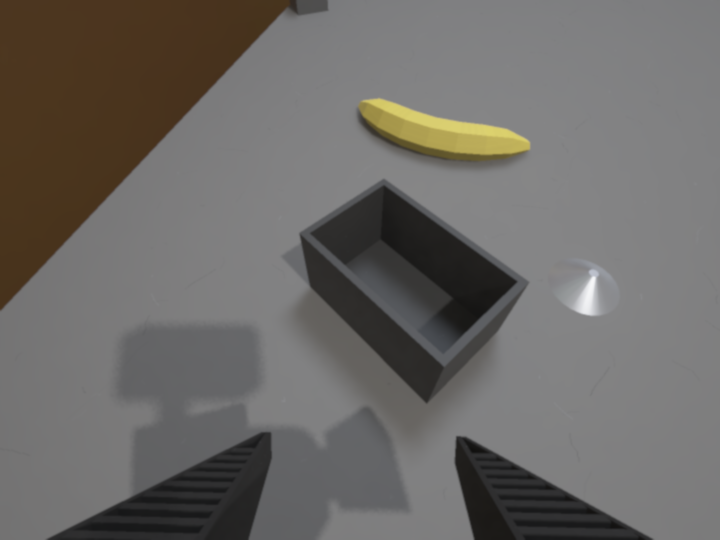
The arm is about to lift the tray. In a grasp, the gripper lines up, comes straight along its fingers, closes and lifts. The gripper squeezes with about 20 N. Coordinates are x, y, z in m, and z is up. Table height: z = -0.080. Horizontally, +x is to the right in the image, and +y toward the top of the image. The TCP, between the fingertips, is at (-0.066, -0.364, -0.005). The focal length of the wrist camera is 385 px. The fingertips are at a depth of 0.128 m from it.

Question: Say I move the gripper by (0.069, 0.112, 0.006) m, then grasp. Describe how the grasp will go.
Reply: The fingers miss it, and close on air.

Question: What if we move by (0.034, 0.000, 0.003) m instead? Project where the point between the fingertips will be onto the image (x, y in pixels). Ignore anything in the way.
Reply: (466, 445)

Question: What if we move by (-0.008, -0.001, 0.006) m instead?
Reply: (337, 447)
